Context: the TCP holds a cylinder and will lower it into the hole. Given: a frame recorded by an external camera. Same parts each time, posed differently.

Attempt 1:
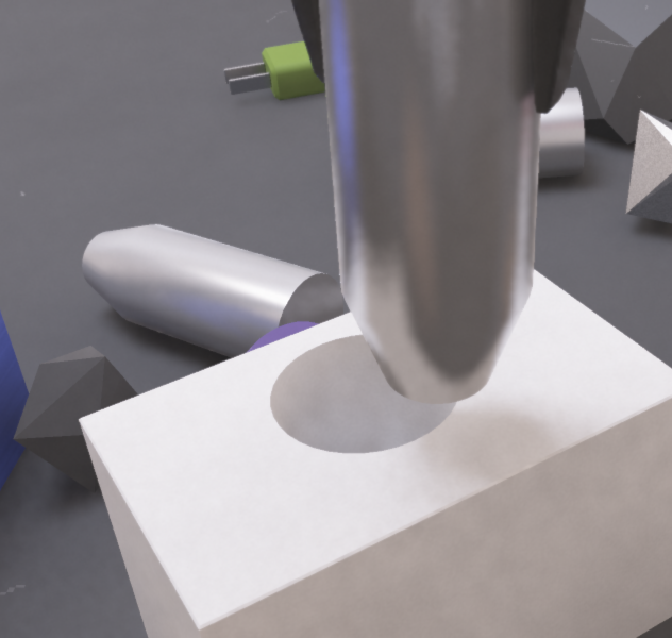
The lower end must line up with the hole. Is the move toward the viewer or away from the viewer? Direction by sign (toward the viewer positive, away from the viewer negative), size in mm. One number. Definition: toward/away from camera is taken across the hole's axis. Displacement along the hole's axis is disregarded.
-13.7

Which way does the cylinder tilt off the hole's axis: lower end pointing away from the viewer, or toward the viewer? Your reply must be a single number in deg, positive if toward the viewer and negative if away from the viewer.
-1.8

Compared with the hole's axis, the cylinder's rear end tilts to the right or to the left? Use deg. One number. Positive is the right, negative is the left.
2.6
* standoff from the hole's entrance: 13.6 mm

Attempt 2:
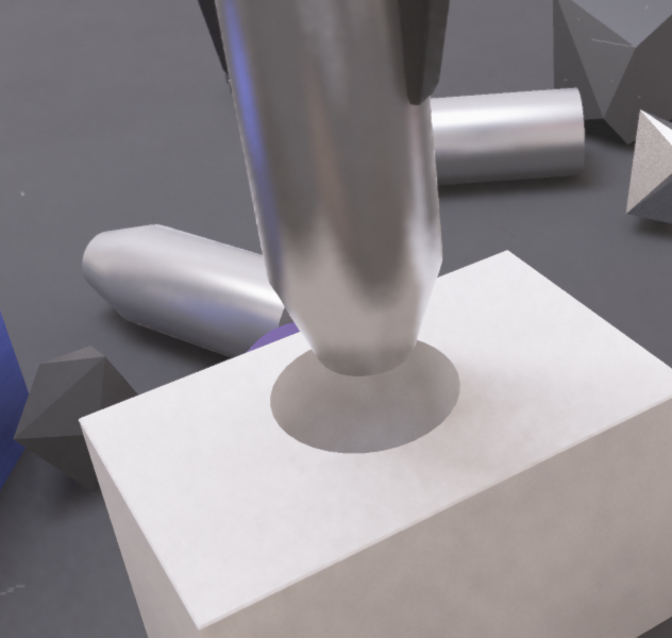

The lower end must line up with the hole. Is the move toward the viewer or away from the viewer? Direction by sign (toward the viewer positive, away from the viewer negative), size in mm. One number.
1.9

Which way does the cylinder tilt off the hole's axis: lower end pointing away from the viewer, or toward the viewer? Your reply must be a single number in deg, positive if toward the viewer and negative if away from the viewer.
-0.4

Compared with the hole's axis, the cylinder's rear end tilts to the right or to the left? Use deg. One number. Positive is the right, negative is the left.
-0.6
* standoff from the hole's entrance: 8.8 mm

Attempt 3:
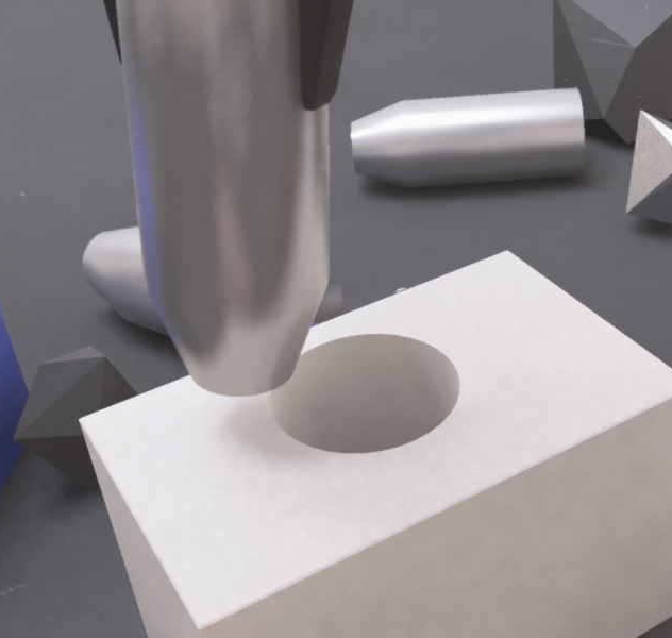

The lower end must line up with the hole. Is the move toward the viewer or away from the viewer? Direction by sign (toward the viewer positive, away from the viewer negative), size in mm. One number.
-2.8

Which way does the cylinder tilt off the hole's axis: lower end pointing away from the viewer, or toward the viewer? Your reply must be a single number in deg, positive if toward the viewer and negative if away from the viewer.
3.8

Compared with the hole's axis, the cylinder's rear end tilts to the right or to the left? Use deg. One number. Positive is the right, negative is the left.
6.8
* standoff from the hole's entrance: 11.7 mm

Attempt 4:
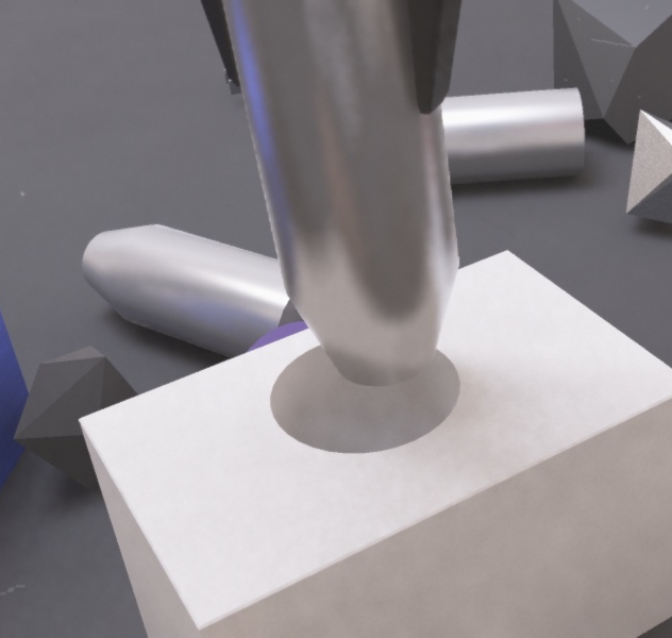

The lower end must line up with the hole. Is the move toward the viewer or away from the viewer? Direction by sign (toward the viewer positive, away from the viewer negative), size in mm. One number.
0.3

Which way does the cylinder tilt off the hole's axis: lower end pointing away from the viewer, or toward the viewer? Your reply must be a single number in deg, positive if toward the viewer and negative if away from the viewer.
1.8

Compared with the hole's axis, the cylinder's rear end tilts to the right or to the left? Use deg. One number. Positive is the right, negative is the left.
-2.5
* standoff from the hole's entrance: 7.0 mm
